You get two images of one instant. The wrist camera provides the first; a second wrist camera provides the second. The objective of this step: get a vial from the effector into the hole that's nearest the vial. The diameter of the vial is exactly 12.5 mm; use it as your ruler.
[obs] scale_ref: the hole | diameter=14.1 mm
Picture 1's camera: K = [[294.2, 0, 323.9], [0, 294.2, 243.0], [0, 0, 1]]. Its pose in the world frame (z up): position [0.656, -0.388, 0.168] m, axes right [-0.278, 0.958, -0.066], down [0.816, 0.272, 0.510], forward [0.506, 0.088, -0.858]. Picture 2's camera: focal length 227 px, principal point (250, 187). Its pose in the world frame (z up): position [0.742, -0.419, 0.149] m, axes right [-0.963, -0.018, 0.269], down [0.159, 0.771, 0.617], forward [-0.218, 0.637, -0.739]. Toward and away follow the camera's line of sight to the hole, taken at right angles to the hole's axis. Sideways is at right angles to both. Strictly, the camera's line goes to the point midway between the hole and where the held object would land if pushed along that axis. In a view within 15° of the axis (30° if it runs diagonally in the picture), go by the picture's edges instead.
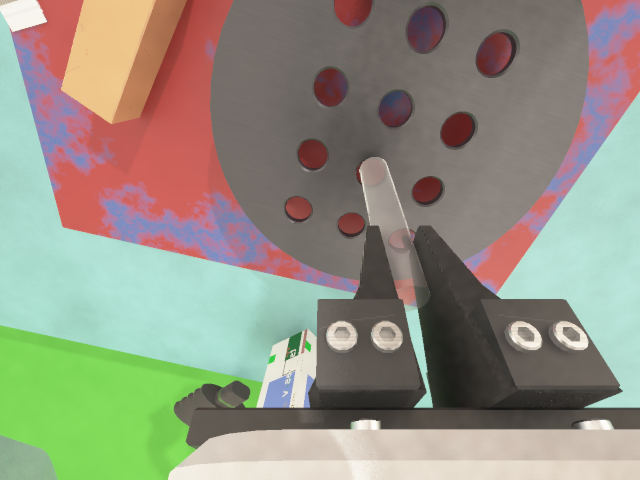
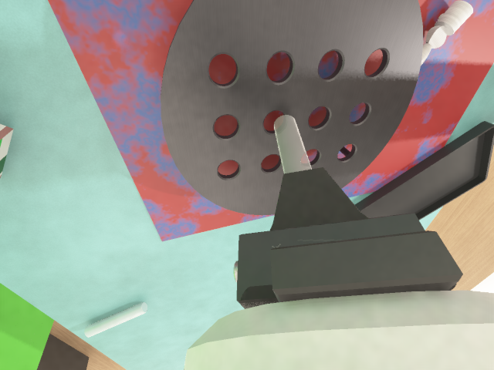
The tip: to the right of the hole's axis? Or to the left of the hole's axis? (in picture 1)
right

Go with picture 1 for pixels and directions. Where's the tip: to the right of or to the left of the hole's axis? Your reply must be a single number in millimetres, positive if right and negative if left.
2

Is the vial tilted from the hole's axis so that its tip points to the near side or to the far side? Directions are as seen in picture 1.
near side

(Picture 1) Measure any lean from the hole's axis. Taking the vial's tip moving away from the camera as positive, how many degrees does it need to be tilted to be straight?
15°

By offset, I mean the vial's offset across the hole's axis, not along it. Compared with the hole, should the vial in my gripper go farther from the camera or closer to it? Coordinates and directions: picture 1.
It should go farther from the camera.
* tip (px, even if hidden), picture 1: (373, 168)
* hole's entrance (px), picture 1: (371, 174)
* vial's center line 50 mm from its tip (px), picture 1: (394, 247)
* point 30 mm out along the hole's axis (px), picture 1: (376, 198)
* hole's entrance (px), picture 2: (275, 123)
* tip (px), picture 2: (284, 123)
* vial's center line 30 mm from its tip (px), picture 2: (294, 158)
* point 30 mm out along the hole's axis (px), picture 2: (297, 148)
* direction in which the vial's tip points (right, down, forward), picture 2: [-0.05, -0.75, 0.66]
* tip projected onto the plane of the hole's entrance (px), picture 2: (281, 121)
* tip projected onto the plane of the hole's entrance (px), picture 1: (372, 165)

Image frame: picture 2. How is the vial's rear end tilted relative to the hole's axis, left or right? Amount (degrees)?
left, 15°

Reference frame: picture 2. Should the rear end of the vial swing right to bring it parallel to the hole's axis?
yes
